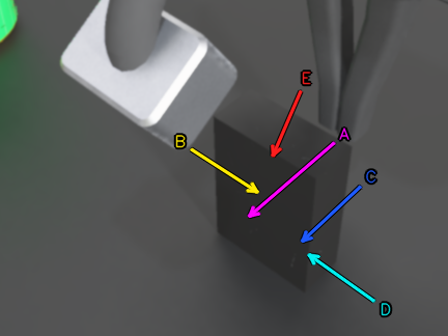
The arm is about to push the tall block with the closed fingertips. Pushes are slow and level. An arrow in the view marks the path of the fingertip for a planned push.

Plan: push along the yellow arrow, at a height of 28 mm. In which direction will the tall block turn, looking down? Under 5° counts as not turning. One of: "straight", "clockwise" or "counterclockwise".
straight
